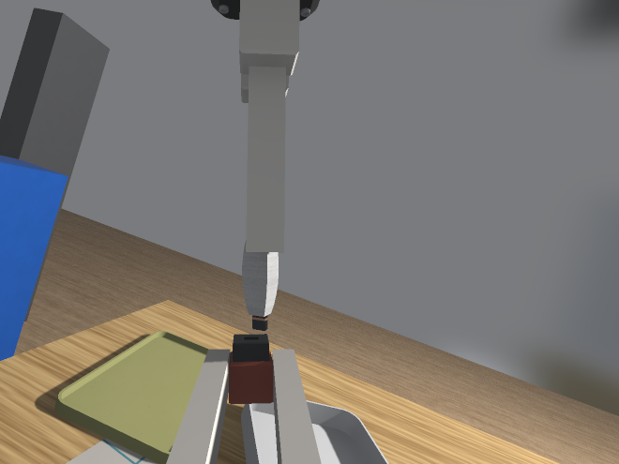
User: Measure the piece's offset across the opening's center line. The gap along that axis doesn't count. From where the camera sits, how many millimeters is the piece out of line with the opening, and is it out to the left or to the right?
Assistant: 3.8 mm, to the right
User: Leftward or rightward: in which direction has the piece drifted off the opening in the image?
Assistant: Rightward
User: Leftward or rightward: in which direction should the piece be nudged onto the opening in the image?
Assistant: Leftward
